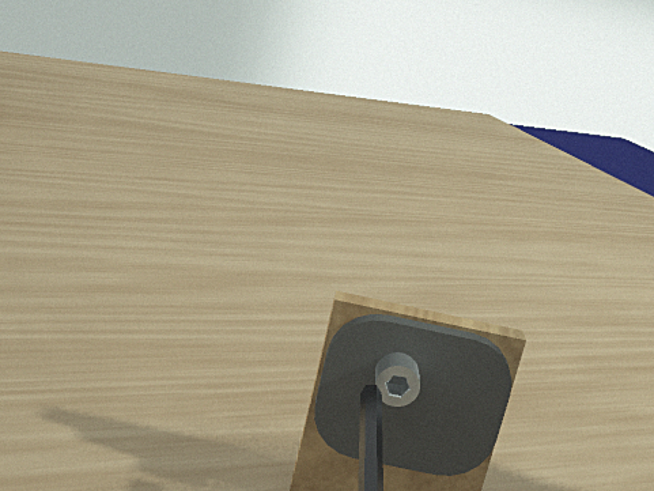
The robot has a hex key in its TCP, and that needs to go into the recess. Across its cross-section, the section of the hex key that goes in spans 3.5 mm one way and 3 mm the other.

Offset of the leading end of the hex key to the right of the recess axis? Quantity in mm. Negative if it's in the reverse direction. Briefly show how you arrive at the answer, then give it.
Tip at [371, 392], recess at [397, 386]
Gap along the axis ≈ 2.1 mm
Pushed straight in, it lands at [371, 386]
Its miss has a component of 26.5 px to the left
Scale that way ≈ 5.97 px/mm
Offset = 26.5 / 5.97 = 4.4 mm
=> -4.4
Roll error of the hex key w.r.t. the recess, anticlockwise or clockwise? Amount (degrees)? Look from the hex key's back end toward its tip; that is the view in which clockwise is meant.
13° anticlockwise
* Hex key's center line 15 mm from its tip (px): [370, 439]
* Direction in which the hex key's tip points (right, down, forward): [0.00, -0.30, 0.96]
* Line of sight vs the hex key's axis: 27°
